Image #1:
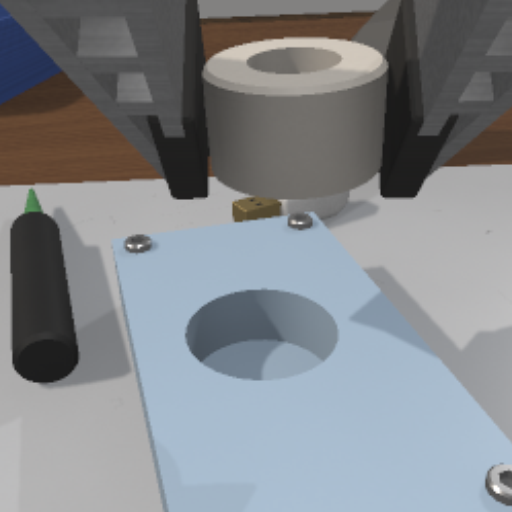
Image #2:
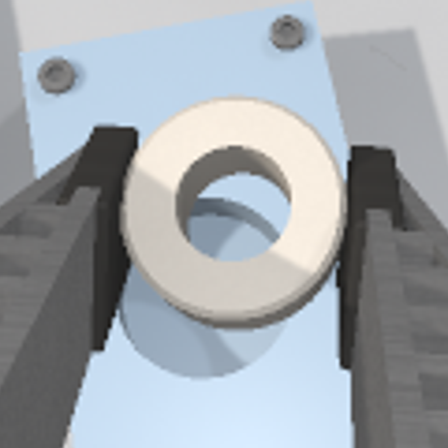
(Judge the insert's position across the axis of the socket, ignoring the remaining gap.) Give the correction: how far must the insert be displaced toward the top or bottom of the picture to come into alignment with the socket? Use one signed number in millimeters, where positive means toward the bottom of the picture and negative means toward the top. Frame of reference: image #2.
+3 mm
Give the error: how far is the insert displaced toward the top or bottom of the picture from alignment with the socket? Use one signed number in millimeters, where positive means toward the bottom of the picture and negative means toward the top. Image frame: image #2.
-3 mm
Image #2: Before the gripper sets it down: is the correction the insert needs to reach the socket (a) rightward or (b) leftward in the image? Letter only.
b
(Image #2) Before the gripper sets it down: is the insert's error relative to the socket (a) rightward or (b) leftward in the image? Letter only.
a
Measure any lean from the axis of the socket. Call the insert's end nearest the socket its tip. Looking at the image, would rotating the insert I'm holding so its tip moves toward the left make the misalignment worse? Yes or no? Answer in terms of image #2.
No
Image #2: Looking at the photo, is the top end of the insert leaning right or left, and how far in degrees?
Left, 3°
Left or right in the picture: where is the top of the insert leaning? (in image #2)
Left
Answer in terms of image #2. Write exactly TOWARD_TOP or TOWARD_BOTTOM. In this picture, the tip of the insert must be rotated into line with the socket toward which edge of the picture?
TOWARD_BOTTOM
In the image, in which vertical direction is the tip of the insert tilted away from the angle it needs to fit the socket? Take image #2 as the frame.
Up
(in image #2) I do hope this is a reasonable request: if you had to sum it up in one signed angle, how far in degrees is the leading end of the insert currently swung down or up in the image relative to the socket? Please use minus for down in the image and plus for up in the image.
+2°
